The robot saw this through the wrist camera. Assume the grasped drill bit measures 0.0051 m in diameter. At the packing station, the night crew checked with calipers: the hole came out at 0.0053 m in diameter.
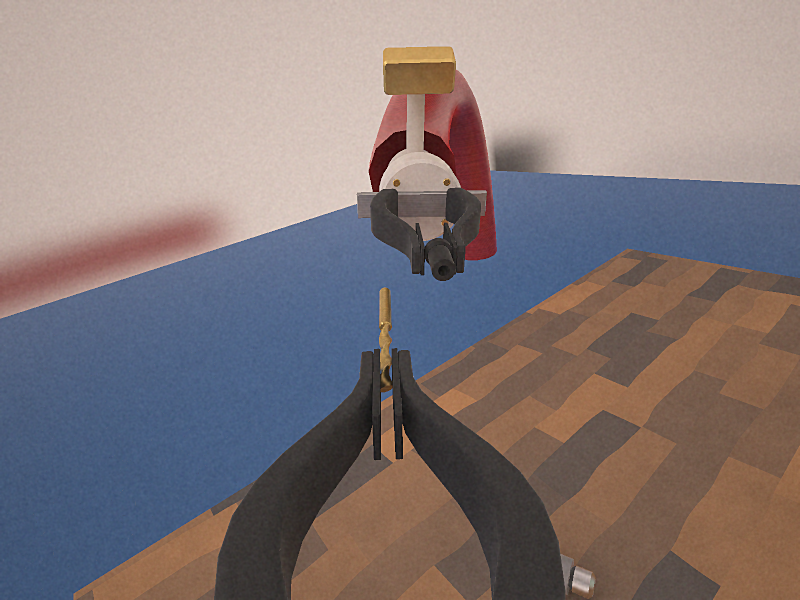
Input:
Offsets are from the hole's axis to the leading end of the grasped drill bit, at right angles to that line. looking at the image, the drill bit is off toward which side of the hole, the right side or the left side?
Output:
the left side

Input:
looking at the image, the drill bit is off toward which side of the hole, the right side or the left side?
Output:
the left side

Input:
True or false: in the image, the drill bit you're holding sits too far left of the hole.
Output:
True

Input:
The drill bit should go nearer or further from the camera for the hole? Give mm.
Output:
Nearer, 4.8 mm.
